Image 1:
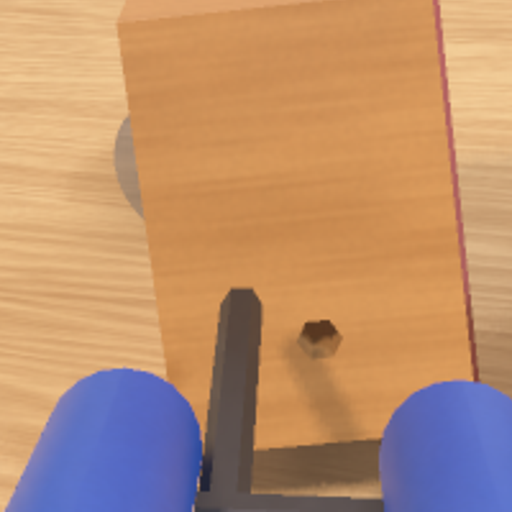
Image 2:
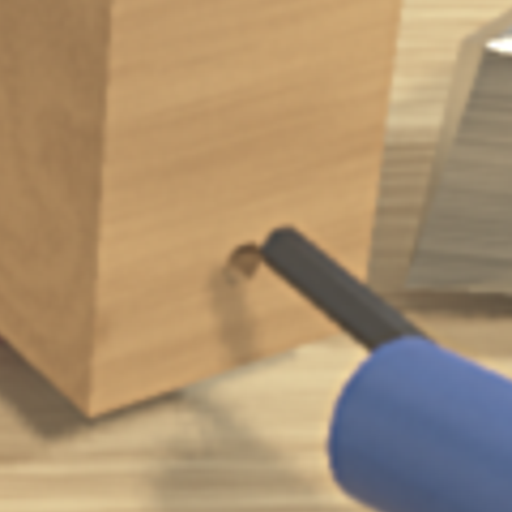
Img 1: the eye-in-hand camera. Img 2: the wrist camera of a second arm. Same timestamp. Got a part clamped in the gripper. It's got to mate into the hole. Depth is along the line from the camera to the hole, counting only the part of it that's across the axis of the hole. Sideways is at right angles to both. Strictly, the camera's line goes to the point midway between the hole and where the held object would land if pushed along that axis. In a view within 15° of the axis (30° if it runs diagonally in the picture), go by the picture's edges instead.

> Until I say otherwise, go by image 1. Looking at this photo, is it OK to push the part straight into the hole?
Not yet. Swing the part's tail end 2° to the near side, pivoting on its tip. Roll it 8° counterclockwise, as seen from its tail end. Shift the part 7.4 mm right and 8.6 mm to the far side. Then push it straight in.
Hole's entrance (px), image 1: [319, 339]
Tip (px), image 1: [241, 303]
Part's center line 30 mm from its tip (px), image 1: [223, 501]
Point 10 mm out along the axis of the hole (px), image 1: [319, 390]
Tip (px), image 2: [276, 243]
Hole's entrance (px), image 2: [242, 264]
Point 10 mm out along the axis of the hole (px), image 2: [312, 319]
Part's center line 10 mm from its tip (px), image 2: [352, 306]
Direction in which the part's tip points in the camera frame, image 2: [-0.51, -0.55, 0.66]
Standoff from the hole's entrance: 11.3 mm
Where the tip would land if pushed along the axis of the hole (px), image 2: [195, 181]
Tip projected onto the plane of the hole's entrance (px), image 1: [247, 252]
